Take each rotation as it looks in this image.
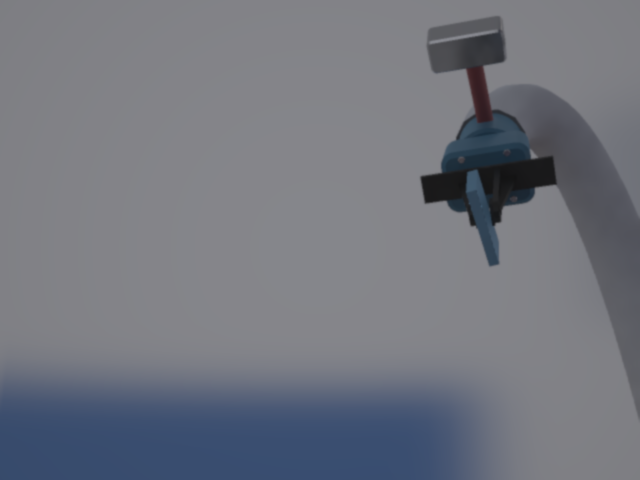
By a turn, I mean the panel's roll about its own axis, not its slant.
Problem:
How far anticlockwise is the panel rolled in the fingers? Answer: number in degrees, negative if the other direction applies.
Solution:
+7
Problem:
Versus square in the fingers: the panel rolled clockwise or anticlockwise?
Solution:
Anticlockwise
